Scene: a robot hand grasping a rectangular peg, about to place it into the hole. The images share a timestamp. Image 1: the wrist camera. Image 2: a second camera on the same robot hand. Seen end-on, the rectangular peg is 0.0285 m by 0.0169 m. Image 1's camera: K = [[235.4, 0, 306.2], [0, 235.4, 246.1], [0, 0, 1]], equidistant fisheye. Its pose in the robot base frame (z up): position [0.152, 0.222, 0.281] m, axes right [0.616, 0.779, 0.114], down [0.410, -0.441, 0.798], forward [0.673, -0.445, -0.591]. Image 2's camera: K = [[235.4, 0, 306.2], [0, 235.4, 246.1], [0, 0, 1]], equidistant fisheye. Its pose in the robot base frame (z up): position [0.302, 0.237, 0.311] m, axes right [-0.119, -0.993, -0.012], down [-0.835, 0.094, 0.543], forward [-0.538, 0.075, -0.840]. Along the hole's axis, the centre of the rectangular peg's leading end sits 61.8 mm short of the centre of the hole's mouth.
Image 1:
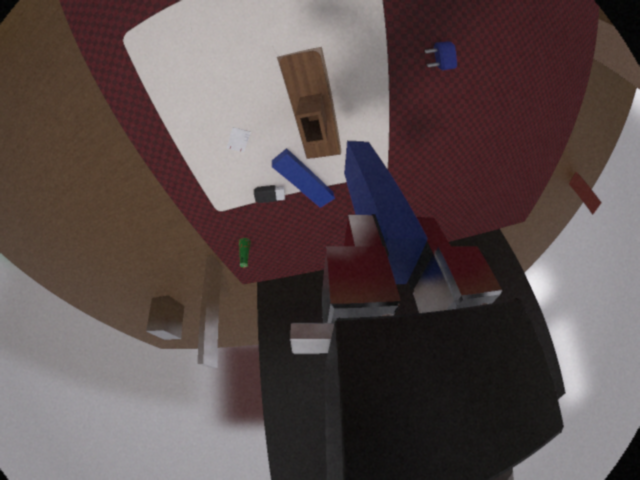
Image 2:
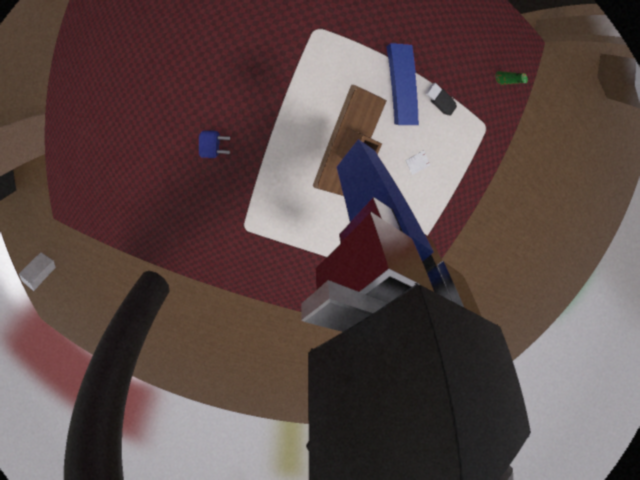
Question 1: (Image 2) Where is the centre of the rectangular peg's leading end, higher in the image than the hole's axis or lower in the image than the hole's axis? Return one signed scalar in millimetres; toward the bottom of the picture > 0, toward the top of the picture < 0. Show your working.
Leading end at [355, 158], hole at [366, 154]
Gap along the axis ≈ 61.8 mm
Pushed straight in, it lands at [335, 143]
Its miss has a component of 10.8 px toward the top of the picture
Scale that way ≈ 0.92 px/mm
Offset = 10.8 / 0.92 = 11.7 mm
Final answer: -11.7
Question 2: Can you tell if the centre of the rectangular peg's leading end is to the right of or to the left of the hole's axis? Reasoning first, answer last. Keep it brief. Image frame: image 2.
Leading end at [355, 158], hole at [366, 154]
Gap along the axis ≈ 61.8 mm
Pushed straight in, it lands at [335, 143]
Its miss has a component of 32.5 px to the left
Scale that way ≈ 0.91 px/mm
Offset = 32.5 / 0.91 = 35.7 mm
Final answer: left
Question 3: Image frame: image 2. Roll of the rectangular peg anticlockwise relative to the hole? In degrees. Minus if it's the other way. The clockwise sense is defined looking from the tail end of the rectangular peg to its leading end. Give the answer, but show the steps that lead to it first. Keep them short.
Across its leading end, its midline runs from [344, 172] to [367, 145]
Matched to the hole, that would run from [348, 173] to [363, 143]
So it's rolled about 12° clockwise
Final answer: -12
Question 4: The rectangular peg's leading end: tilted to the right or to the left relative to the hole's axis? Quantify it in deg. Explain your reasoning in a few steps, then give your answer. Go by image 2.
Leading end at [355, 158]
50 mm back along its center line: [370, 191]
If it were straight, that would be at [383, 181]
The difference has a component of 11.3 px to the left
At about 1.5 px/mm, that's 11.3 / 1.5 = 7.5 mm
Its tail end leans asin(7.5 / 50) = 9° that way, so its leading end points to the right
Final answer: right, 9 deg
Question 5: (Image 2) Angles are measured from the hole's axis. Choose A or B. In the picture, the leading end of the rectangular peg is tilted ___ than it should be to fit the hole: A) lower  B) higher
B
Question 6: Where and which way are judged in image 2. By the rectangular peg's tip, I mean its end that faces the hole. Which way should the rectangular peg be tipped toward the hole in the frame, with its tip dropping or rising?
dropping
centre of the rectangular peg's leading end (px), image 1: [356, 157]
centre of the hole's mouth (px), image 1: [311, 129]
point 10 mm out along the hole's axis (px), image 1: [311, 133]
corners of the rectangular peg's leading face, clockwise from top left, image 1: [346, 140], [368, 141], [364, 174], [343, 173]
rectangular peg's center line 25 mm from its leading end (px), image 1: [362, 171]
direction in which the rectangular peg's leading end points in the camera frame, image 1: [0.00, -0.70, 0.72]
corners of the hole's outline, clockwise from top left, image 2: [364, 139], [378, 145], [368, 169], [354, 164]
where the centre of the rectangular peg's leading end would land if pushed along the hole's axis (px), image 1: [349, 123]
